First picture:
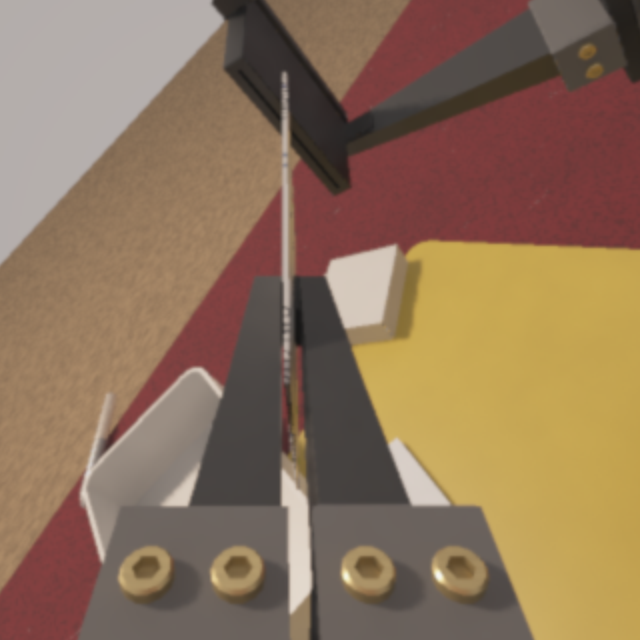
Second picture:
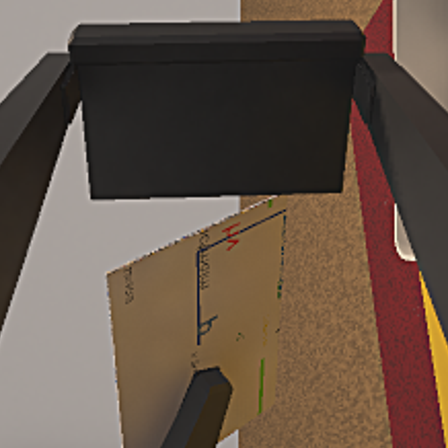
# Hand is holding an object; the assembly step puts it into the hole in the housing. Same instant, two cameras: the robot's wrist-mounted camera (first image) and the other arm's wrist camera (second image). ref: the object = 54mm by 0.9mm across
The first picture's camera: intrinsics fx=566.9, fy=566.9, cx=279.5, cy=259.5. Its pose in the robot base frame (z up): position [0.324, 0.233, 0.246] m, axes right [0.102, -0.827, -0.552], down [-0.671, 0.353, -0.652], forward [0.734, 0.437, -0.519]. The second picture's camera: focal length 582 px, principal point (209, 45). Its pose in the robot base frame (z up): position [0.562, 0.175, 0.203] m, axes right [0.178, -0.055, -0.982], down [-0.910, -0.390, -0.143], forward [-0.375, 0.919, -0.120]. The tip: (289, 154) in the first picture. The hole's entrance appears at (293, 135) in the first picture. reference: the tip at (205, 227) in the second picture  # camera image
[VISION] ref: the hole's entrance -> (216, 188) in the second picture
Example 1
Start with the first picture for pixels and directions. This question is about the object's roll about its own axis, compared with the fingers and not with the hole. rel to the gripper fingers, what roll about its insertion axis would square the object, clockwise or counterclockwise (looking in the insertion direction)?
clockwise
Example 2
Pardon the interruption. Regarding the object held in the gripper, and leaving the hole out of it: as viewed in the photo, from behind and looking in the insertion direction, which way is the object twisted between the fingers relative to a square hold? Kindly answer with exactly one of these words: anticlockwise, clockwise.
anticlockwise
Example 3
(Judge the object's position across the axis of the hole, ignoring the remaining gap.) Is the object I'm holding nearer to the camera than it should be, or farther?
It's nearer than it should be.
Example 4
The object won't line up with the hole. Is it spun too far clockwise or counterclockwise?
It's spun 31.6° too far clockwise.
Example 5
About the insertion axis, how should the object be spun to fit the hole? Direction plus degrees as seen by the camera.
CCW 31.6°
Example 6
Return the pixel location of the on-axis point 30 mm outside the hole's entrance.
(295, 205)
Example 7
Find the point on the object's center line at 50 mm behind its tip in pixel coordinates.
(291, 295)
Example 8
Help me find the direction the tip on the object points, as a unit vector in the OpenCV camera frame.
[0.00, -0.78, 0.63]
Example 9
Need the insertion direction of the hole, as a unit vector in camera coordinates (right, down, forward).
[0.00, -0.78, 0.63]
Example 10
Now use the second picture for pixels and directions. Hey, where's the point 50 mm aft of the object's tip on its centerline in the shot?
(205, 368)
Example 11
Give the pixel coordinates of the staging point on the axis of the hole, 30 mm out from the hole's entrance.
(216, 282)
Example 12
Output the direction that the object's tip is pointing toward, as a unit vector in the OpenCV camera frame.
[0.00, -0.92, -0.39]
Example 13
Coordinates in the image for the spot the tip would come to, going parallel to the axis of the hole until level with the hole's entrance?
(204, 189)
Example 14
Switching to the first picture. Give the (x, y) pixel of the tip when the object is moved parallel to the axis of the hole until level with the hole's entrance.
(288, 128)
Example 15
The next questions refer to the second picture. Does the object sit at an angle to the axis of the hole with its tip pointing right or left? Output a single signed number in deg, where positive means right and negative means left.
0.0
